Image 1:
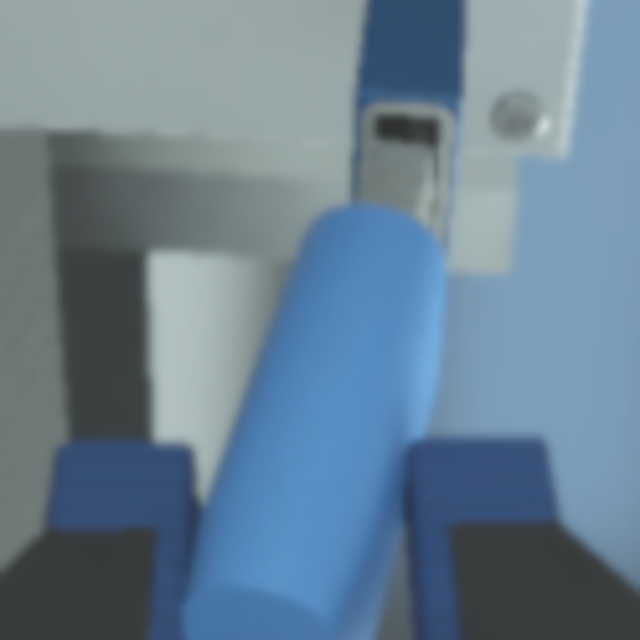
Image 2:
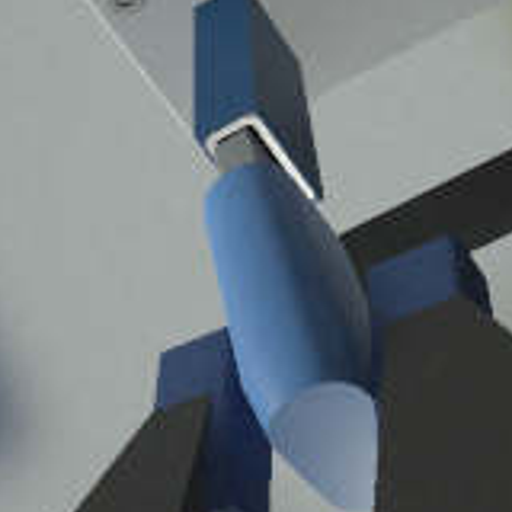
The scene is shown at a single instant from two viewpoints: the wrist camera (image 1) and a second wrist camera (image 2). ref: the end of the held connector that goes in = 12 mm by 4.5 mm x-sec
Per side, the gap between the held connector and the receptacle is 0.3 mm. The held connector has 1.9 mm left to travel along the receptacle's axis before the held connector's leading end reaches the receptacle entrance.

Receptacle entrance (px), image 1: (404, 182)
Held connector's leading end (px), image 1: (403, 205)
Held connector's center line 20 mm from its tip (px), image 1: (349, 384)
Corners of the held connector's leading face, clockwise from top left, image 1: (375, 137), (435, 145), (428, 270), (372, 262)
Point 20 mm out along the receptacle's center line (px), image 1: (391, 357)
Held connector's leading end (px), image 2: (257, 175)
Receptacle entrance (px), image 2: (260, 170)
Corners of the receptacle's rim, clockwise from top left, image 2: (213, 142), (251, 121), (306, 198), (269, 216)
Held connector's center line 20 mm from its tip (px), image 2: (290, 277)
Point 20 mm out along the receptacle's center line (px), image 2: (272, 285)
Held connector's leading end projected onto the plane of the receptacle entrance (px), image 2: (256, 165)
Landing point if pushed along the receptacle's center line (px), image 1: (404, 191)
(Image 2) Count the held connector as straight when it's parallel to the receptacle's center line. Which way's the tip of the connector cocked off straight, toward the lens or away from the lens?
Away
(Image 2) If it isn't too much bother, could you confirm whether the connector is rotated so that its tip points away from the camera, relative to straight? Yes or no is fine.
Yes
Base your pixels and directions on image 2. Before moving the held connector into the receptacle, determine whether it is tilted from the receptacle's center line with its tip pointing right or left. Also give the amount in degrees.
6 degrees left
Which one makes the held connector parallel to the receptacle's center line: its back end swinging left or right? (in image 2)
Left
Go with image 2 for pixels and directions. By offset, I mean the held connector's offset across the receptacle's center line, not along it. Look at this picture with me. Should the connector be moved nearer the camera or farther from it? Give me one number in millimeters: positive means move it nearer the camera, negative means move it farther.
-0.8 mm
